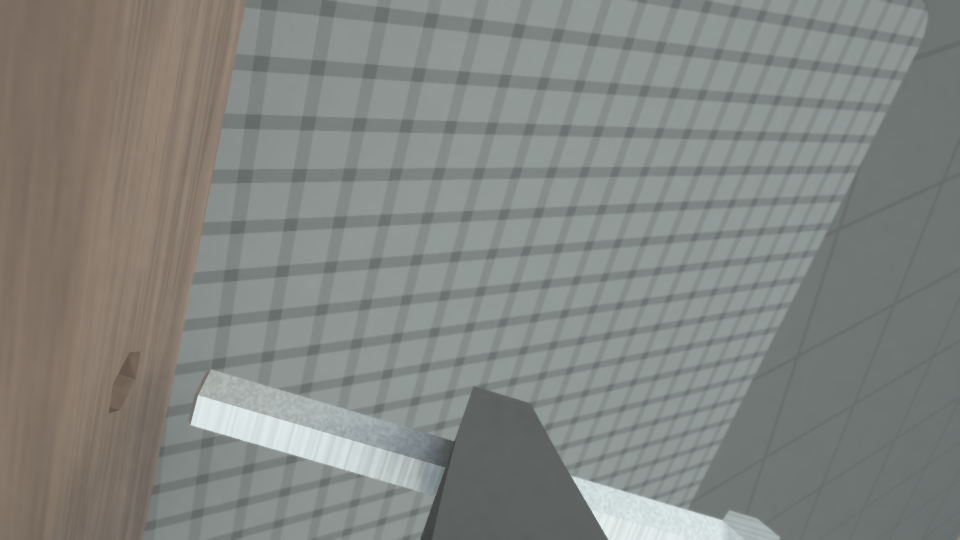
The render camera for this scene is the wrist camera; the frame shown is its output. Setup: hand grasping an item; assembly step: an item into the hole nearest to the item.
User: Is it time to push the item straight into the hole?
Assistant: Not yet. Twist the item 10° counterclockwise, as seen from its rear end. Shift the item 0.7 mm down in the image and 0.8 mm closer to the camera. Then slide it straight in.
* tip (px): [199, 397]
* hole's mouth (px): [124, 381]
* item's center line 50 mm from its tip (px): [605, 515]
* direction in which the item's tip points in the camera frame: [-0.95, -0.30, -0.08]
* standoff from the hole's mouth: 8.3 mm
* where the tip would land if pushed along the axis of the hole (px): [128, 376]
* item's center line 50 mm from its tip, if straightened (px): [605, 517]
